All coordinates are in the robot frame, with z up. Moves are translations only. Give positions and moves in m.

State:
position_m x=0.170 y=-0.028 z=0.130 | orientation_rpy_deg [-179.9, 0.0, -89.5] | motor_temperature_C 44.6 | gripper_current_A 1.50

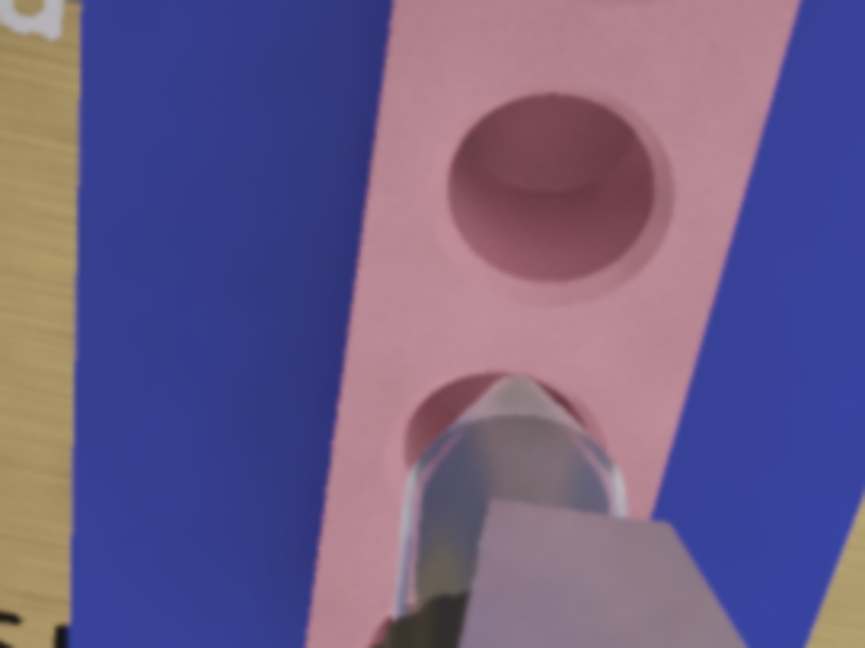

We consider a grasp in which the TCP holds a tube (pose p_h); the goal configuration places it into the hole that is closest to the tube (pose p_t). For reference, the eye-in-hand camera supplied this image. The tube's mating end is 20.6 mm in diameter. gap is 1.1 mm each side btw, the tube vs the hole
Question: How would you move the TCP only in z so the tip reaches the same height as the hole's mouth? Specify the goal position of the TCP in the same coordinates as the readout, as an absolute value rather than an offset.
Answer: x=0.170 y=-0.028 z=0.105

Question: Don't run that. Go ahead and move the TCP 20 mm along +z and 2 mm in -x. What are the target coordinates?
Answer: x=0.168 y=-0.028 z=0.150
